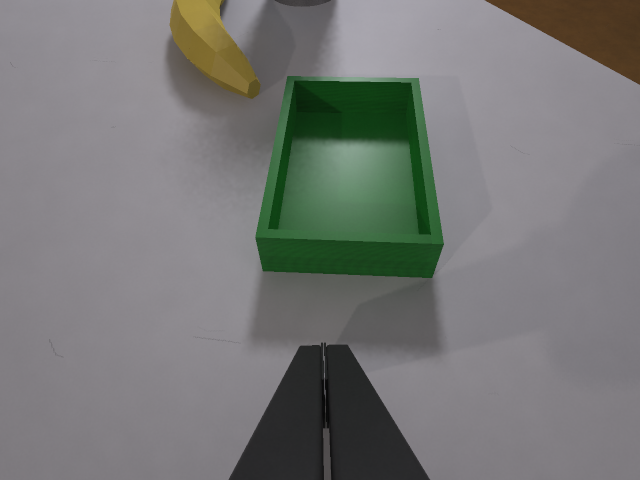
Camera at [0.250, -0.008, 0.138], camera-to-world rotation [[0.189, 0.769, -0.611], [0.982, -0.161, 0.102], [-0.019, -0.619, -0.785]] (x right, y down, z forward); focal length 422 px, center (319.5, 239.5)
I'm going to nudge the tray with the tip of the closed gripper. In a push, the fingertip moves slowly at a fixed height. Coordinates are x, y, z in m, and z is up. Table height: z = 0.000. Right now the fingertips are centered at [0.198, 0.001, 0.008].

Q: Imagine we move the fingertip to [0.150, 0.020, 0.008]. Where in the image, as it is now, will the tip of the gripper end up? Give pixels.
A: [347, 237]

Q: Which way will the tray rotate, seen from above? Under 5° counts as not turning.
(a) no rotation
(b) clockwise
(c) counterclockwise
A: a

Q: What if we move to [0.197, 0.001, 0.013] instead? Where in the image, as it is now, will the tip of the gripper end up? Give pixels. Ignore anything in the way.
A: [323, 354]

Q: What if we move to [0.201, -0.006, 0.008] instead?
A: [304, 376]
